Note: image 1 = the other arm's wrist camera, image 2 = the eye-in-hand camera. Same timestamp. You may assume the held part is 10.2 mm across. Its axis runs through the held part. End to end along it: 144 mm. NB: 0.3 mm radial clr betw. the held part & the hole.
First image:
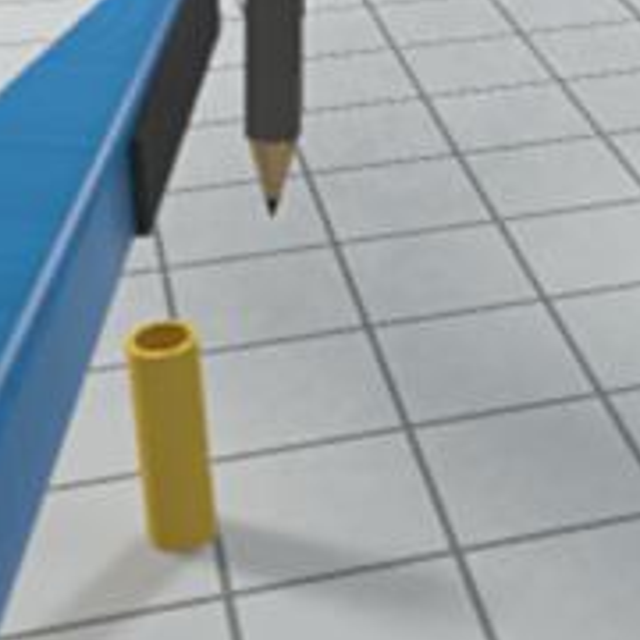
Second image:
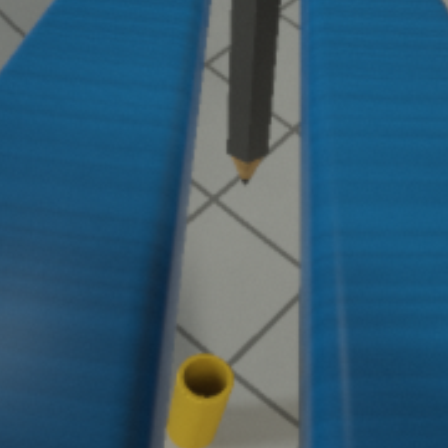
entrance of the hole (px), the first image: (161, 337)
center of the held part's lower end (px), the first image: (272, 215)
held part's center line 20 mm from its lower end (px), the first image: (273, 102)
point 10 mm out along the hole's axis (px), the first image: (156, 290)
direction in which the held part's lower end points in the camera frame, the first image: [-0.06, 0.95, 0.31]
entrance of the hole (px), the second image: (205, 377)
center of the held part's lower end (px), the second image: (245, 183)
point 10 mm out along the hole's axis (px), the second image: (209, 363)
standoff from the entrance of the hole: 36.9 mm
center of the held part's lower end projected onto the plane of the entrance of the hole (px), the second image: (226, 259)
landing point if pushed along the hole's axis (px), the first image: (286, 403)
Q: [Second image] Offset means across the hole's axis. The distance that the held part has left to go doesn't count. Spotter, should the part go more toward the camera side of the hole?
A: Yes
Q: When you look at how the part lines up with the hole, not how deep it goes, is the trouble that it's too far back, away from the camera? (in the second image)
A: Yes
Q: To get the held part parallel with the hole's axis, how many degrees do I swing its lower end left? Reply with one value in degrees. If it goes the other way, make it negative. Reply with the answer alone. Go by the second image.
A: 6
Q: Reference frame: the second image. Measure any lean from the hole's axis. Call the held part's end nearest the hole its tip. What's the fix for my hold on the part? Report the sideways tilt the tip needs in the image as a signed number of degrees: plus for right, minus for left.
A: -6°
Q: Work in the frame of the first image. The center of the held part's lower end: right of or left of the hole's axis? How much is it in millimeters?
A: 21.1 mm right
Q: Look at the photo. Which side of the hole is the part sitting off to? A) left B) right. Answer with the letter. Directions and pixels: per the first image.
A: B
